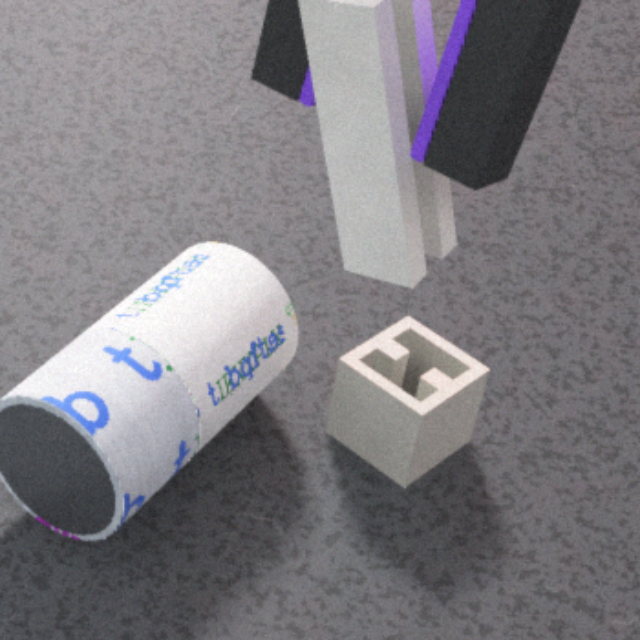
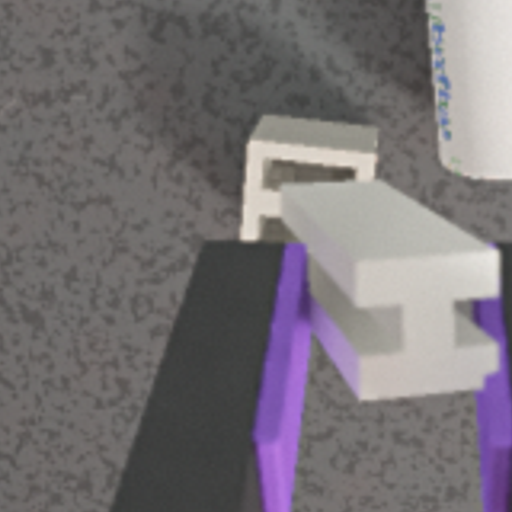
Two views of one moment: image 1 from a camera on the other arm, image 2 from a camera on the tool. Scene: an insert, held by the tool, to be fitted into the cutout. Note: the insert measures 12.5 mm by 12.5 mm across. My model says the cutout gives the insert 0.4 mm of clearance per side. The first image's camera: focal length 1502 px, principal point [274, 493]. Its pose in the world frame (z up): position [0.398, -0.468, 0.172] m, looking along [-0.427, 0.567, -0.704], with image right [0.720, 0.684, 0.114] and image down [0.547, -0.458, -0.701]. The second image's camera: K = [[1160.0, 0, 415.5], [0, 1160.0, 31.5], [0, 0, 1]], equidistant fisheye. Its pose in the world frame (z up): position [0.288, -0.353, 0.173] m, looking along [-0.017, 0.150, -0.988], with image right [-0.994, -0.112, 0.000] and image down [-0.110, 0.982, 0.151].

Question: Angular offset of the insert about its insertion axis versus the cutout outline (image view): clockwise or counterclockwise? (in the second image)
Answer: counterclockwise
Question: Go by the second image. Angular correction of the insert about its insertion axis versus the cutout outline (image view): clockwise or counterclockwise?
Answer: clockwise
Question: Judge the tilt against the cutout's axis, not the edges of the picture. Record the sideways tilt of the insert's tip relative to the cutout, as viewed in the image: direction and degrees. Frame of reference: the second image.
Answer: Left, 13°
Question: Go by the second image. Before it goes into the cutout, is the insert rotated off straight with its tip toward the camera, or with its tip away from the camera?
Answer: It's rotated with its tip away from the camera.
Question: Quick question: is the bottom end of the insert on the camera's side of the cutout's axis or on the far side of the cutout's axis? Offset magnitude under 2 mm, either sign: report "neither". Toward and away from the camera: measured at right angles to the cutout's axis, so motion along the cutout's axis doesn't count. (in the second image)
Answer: Camera's side
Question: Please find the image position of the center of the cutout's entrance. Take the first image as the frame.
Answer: [415, 363]
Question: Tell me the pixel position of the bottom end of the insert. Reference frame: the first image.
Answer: [400, 257]
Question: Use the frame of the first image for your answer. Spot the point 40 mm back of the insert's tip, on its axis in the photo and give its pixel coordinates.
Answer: [366, 12]
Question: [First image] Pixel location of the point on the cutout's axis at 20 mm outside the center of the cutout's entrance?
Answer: [438, 265]
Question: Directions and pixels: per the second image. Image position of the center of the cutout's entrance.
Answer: [306, 207]
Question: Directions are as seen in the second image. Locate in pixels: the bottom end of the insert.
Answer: [331, 232]
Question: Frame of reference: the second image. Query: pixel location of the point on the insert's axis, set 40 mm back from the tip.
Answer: [415, 313]
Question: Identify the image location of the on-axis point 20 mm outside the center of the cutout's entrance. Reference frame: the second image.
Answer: [291, 255]
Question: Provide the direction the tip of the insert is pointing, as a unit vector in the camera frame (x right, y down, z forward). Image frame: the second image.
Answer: [-0.26, -0.02, 0.97]
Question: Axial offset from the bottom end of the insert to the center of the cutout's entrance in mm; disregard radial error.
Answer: 20.5 mm
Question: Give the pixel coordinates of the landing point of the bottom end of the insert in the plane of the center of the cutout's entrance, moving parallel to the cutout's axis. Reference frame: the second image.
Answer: [341, 186]
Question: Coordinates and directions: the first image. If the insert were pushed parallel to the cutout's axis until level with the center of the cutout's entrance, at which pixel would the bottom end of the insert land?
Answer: [379, 358]
